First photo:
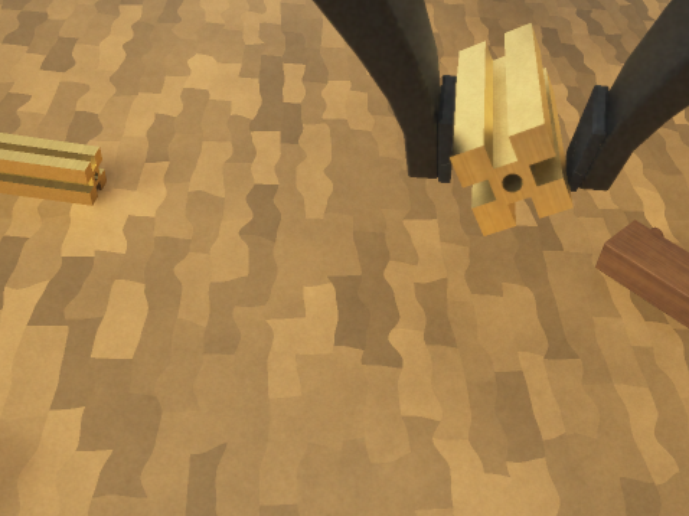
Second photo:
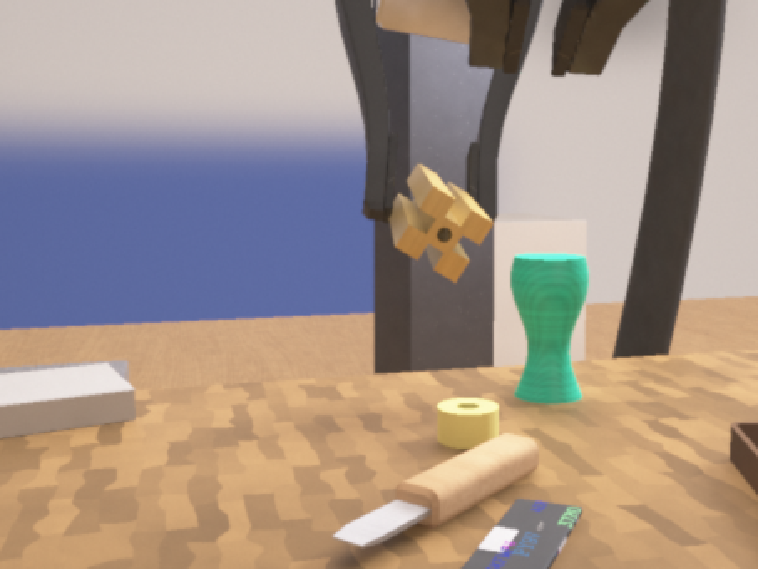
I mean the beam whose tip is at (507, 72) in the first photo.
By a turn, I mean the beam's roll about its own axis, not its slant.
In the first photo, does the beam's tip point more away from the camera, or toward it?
Away
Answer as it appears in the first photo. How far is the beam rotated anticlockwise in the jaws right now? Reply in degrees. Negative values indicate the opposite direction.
25
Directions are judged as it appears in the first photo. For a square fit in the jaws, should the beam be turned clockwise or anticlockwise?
Clockwise
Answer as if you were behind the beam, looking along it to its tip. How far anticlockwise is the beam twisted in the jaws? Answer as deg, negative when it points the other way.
25
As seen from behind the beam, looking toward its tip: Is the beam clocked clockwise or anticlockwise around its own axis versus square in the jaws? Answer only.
Anticlockwise
